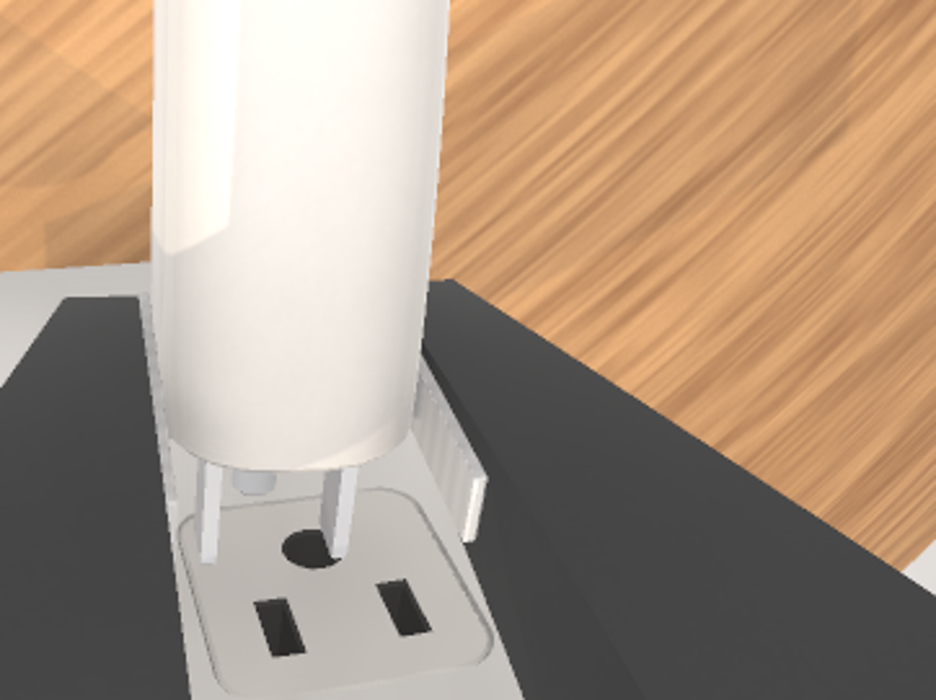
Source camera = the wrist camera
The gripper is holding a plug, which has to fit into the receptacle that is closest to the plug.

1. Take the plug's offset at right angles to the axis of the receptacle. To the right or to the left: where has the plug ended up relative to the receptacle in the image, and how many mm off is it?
To the left, 7.5 mm
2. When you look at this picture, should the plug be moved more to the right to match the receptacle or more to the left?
right
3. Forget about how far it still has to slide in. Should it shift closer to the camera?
Yes
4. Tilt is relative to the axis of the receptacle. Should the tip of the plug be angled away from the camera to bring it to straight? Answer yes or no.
yes
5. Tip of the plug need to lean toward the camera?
No
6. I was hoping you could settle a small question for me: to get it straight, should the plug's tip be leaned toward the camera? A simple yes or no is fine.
No
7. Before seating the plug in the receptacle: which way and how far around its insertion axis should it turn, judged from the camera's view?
counterclockwise 5°
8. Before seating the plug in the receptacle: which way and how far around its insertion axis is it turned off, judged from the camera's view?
clockwise 5°
